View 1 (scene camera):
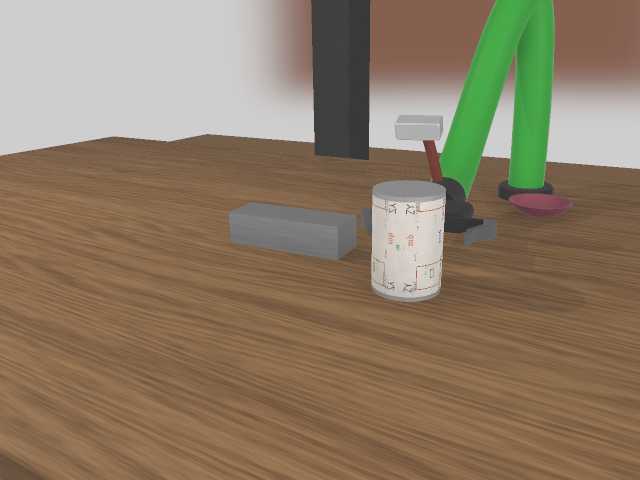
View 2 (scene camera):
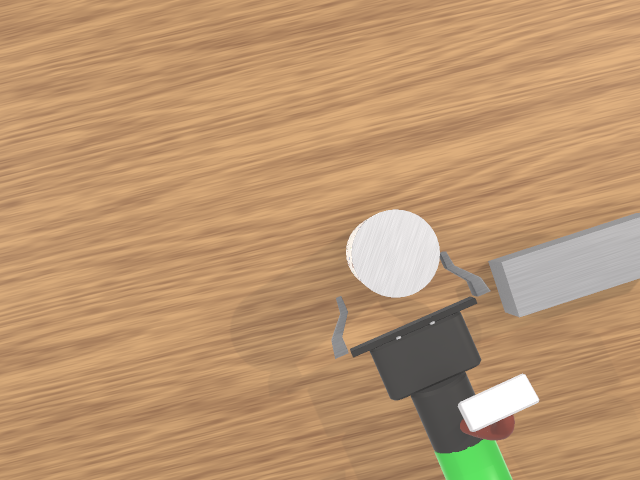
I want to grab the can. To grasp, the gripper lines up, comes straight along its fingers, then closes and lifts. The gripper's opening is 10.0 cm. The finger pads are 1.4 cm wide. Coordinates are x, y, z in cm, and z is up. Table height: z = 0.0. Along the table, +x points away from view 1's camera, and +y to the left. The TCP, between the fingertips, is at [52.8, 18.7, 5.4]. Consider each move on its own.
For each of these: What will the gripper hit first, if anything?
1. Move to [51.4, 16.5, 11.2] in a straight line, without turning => The can
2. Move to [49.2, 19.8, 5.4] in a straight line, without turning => The can
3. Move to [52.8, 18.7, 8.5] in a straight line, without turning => Nothing
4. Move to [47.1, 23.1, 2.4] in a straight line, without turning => The can
